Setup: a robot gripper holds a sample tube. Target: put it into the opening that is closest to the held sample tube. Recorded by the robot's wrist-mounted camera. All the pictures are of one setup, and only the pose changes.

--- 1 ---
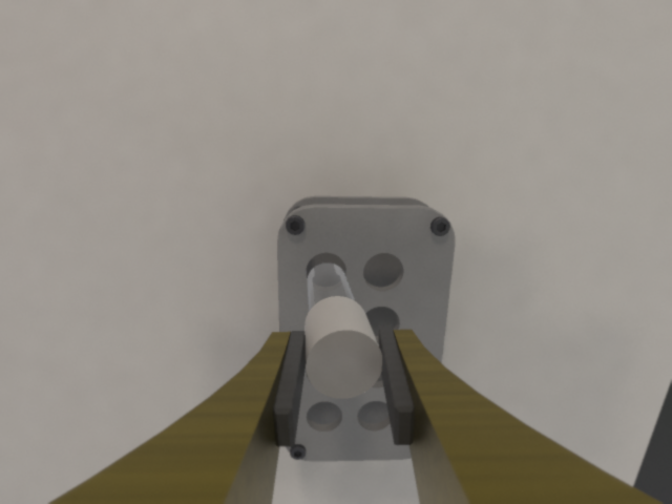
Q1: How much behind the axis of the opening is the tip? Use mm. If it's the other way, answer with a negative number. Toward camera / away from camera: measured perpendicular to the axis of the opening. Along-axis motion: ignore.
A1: -4.0

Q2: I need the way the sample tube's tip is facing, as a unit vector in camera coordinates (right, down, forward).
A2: [-0.10, -0.26, 0.96]

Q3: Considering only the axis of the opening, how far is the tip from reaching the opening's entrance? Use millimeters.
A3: 17.3 mm

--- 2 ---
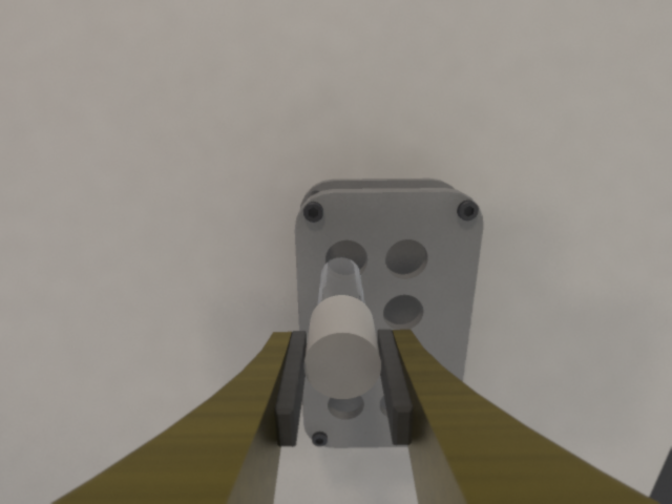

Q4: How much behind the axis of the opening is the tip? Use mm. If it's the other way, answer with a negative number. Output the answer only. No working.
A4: -1.4

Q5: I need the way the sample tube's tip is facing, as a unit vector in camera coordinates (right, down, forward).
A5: [0.00, -0.30, 0.95]

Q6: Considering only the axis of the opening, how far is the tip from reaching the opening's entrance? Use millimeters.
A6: 13.3 mm

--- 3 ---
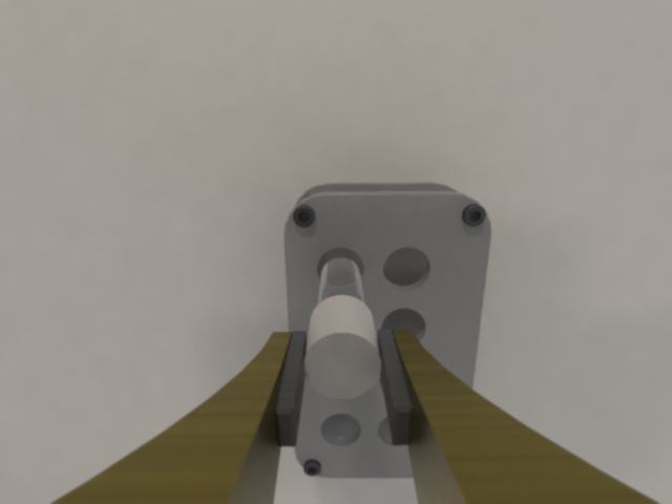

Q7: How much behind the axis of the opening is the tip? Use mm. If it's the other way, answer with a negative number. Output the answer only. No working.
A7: 0.0

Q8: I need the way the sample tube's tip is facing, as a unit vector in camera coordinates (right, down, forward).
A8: [0.00, -0.30, 0.95]

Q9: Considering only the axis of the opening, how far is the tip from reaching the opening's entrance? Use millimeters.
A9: 3.6 mm
